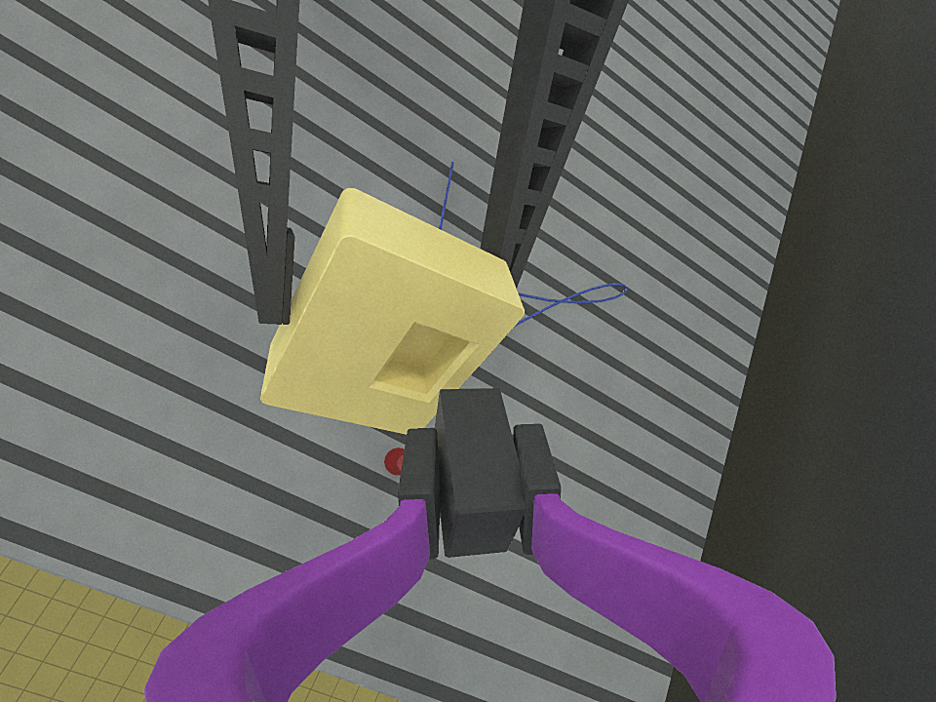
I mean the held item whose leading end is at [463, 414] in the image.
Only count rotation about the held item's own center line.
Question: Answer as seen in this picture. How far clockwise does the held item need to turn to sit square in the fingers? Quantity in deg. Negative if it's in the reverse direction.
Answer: -9

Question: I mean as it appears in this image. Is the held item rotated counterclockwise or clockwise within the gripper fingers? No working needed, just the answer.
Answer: clockwise
